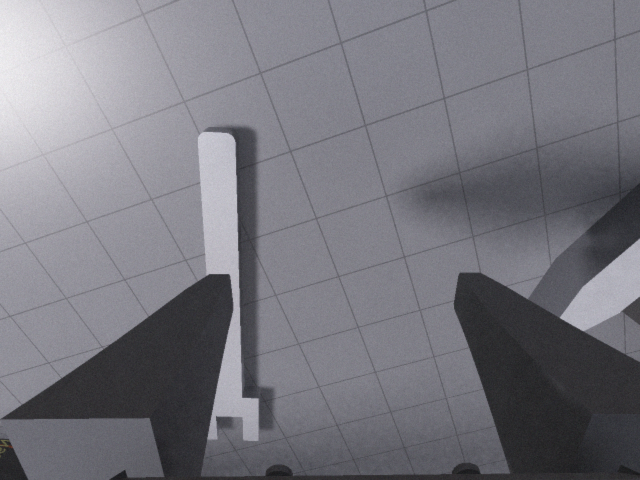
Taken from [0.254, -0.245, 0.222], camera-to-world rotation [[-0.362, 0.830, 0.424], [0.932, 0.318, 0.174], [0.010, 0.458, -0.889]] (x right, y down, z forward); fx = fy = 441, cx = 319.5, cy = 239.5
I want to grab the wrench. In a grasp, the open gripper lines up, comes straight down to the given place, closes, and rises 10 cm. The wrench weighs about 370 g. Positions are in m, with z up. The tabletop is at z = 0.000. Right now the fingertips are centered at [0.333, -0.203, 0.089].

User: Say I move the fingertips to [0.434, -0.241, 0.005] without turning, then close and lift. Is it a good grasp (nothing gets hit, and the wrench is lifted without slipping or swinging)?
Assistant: Yes.
